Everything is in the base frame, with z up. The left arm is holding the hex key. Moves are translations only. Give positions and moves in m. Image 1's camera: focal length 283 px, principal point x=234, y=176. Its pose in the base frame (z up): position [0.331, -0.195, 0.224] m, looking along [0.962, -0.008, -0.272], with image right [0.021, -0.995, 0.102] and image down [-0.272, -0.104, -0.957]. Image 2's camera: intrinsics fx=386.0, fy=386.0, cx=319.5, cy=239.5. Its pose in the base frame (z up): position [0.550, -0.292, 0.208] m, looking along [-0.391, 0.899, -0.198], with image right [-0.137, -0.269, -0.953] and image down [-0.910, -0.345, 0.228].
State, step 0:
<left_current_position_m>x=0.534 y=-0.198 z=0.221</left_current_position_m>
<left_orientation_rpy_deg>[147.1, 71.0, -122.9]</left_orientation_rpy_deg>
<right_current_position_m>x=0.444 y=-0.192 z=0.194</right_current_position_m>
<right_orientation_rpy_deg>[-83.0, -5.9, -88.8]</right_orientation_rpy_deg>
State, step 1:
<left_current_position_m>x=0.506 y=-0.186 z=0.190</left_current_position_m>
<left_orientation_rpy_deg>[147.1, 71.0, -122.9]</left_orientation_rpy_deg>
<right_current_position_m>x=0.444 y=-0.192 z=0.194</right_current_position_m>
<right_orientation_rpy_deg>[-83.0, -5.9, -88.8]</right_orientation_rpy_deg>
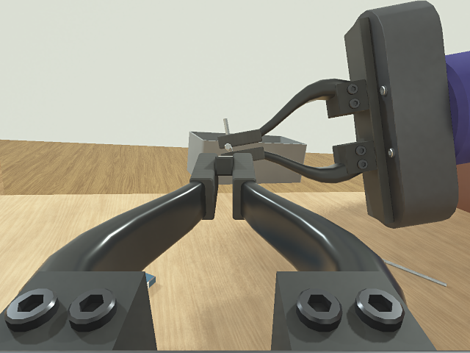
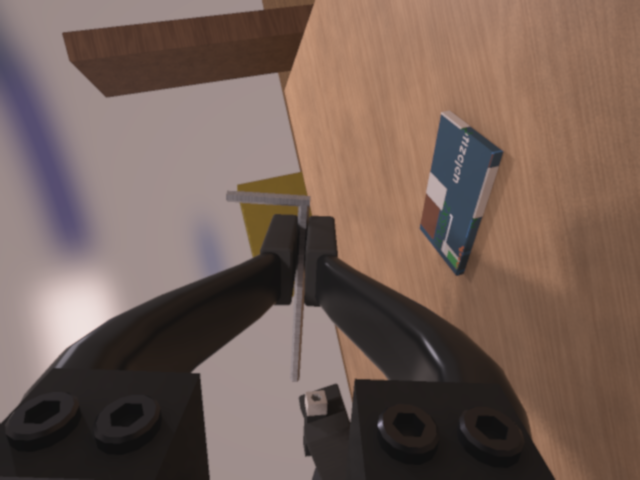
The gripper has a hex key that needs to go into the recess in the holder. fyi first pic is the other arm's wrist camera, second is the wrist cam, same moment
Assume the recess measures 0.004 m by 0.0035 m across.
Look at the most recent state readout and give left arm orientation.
[147.1, 71.0, -122.9]
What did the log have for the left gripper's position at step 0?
x=0.534 y=-0.198 z=0.221
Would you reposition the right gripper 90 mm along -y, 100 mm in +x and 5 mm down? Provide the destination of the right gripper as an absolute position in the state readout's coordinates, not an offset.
x=0.544 y=-0.282 z=0.189
